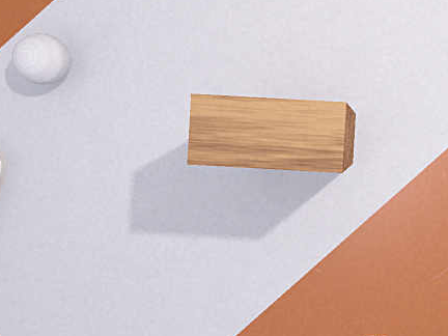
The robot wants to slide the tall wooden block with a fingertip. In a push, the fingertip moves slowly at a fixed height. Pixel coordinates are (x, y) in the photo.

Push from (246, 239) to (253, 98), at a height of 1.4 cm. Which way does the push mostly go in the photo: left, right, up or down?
up

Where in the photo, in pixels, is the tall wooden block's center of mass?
(285, 134)

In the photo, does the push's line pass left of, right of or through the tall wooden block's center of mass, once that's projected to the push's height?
Left of it

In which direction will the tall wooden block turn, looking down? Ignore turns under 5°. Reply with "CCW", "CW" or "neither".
CW
